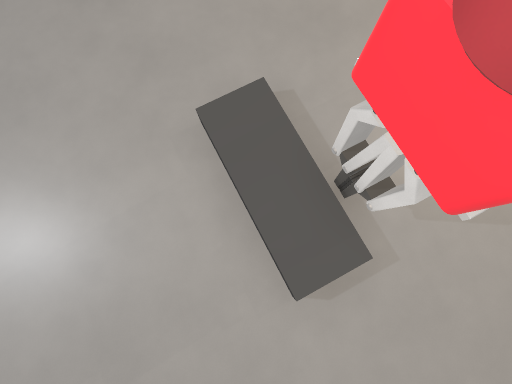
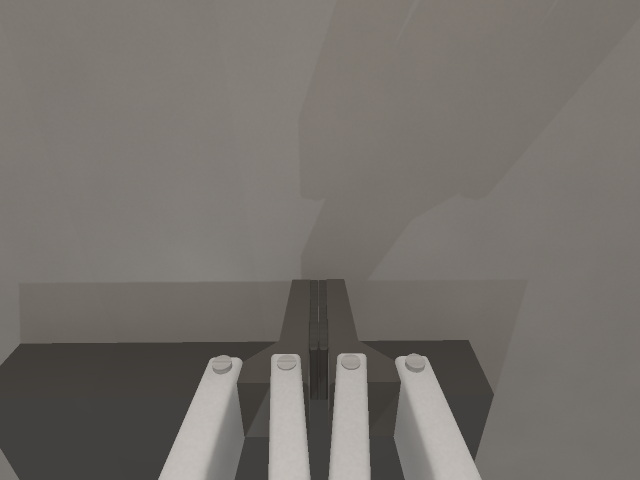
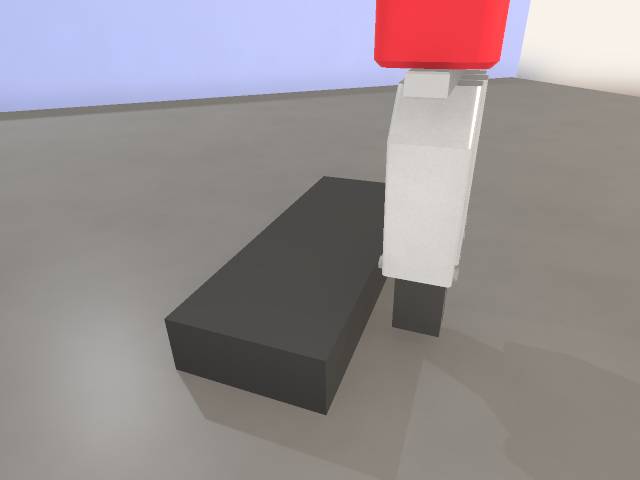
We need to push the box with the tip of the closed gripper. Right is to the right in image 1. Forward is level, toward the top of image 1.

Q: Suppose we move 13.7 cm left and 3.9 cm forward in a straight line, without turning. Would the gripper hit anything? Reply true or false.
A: true
